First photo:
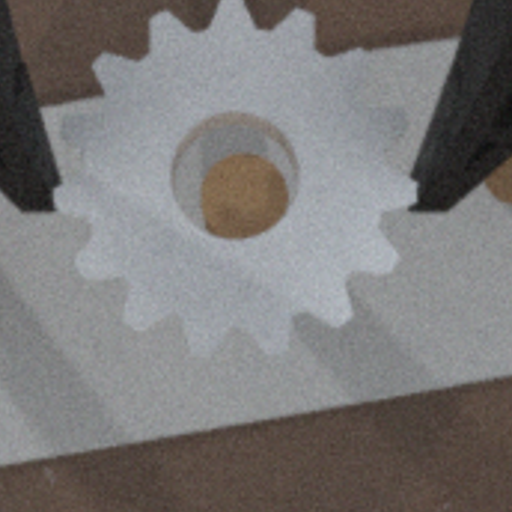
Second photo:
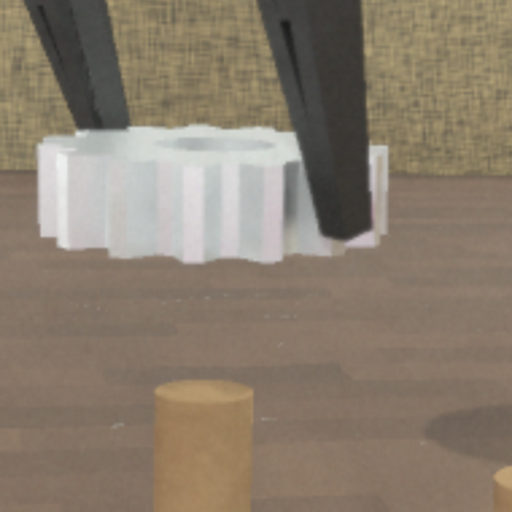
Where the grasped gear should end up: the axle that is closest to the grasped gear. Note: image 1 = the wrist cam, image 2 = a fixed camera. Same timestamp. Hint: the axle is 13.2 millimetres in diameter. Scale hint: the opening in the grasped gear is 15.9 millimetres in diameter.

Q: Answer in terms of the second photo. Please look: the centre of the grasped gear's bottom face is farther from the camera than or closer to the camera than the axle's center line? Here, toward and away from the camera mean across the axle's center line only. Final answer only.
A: closer

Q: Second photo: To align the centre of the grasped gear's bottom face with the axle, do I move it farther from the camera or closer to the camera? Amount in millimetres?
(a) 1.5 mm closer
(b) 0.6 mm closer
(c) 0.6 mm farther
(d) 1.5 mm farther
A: d

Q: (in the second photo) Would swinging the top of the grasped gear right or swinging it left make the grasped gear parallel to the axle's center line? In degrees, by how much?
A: right, 0.6°

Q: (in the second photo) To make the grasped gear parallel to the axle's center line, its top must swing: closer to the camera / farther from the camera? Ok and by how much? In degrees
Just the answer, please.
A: farther, 1.3°
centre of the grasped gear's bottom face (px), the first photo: [234, 184]
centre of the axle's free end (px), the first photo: [244, 196]
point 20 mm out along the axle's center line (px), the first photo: [247, 186]
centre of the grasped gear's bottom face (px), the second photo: [214, 231]
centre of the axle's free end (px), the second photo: [204, 391]
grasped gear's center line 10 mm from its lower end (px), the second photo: [214, 155]
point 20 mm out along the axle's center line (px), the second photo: [206, 244]
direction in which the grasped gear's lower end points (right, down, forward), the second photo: [-0.03, 0.98, 0.19]
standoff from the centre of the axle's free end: 22.0 mm
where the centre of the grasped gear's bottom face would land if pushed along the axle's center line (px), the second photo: [211, 393]
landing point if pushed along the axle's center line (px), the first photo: [232, 196]

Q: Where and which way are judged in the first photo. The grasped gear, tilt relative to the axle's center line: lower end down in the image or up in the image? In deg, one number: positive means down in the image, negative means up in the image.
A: +1.2
